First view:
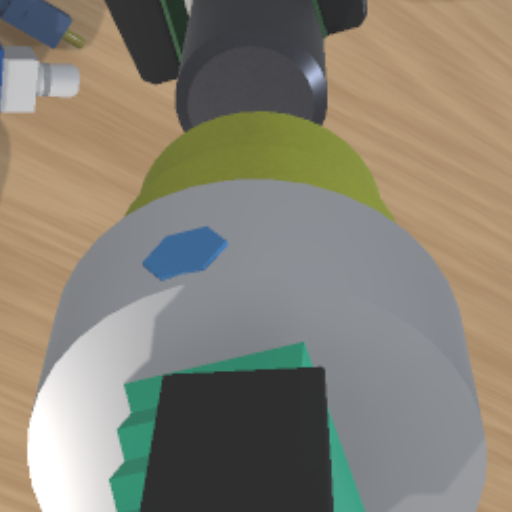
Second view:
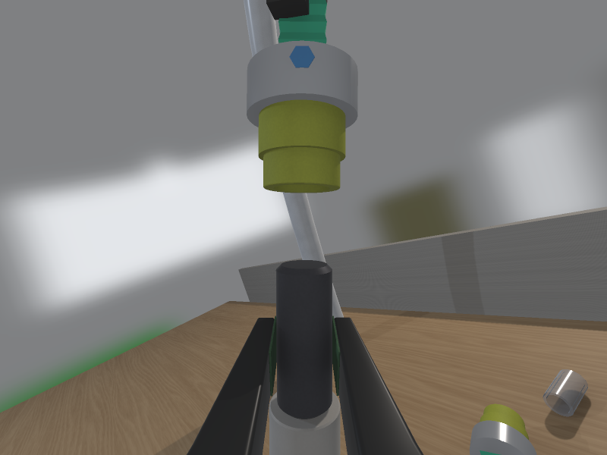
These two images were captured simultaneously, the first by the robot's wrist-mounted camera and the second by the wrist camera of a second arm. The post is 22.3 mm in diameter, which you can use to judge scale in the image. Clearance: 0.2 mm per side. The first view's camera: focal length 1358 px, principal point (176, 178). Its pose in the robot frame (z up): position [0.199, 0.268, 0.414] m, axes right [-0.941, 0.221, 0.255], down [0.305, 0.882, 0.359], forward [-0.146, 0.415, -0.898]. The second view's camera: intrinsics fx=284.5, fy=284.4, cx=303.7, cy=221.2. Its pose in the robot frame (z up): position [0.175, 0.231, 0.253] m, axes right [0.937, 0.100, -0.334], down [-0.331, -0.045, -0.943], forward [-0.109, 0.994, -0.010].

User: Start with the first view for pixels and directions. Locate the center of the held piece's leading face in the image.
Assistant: (259, 219)
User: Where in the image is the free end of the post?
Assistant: (250, 105)
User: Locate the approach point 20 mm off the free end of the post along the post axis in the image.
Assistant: (247, 165)
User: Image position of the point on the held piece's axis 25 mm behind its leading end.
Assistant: (256, 338)
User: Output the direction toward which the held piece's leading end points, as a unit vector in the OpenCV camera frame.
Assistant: [0.06, -0.50, 0.87]
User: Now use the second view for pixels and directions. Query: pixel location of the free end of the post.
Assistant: (304, 264)
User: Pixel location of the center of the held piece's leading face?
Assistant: (301, 188)
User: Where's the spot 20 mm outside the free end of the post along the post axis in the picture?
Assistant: (303, 213)
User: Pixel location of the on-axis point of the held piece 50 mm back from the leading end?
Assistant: (302, 66)
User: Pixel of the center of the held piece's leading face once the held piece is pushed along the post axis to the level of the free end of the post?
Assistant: (302, 262)
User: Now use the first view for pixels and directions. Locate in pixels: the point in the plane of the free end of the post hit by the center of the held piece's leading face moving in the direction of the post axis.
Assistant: (262, 123)
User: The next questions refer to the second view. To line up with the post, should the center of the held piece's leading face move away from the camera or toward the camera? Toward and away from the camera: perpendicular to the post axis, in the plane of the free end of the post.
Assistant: toward
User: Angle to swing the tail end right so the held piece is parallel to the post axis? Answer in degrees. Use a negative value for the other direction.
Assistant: -1
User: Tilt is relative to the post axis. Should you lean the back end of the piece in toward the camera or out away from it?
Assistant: toward
